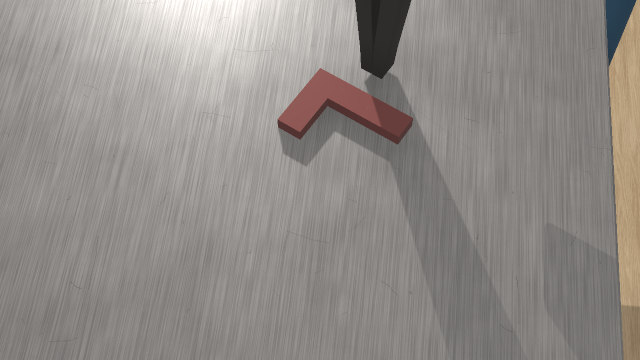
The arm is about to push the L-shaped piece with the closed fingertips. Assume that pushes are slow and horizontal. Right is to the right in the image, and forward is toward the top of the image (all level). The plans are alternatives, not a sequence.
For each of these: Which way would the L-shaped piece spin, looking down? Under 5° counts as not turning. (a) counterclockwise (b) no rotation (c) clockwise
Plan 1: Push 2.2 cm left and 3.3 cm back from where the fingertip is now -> b
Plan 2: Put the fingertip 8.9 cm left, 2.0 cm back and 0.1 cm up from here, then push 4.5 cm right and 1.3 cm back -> b
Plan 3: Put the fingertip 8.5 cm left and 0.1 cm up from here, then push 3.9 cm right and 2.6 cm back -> b
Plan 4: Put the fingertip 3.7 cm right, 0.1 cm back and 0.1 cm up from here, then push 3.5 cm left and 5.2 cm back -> c
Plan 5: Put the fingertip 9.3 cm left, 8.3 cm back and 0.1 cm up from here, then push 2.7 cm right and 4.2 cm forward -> c
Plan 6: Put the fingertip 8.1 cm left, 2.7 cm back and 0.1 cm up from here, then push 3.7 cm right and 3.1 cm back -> a
